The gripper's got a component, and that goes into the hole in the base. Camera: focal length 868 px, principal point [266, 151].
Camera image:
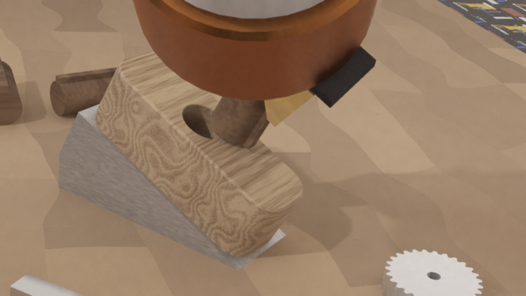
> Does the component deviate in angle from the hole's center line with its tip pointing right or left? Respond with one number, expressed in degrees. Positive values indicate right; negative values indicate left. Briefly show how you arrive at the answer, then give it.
Tip at [230, 127]
10 mm back along its center line: [239, 112]
If it were straight, that would be at [240, 111]
The difference has a component of 0.0 px left
At about 2.31 px/mm, that's 0.0 / 2.31 = 0.0 mm
Its tail end leans asin(0.0 / 10) = 0° that way
So: 0

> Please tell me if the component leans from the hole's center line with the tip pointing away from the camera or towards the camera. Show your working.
If it were straight, the component would be seen about 55° from end-on
It's seen about 53° from end-on
Its tail end leans 55 - 53 = 2° towards the camera, so its tip points away from the camera
So: Away

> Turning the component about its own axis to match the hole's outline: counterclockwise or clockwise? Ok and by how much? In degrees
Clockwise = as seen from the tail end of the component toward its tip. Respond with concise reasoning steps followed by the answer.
Across its tip, its midline runs from [212, 110] to [248, 145]
Matched to the hole, that would run from [212, 110] to [248, 145]
So it's rolled about 0°
So: 0 deg

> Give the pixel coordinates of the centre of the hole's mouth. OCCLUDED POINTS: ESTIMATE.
[205, 121]

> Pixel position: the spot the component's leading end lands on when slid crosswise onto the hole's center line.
[206, 118]

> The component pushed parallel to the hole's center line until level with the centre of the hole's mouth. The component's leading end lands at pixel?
[228, 130]

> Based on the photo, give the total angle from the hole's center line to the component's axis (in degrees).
2
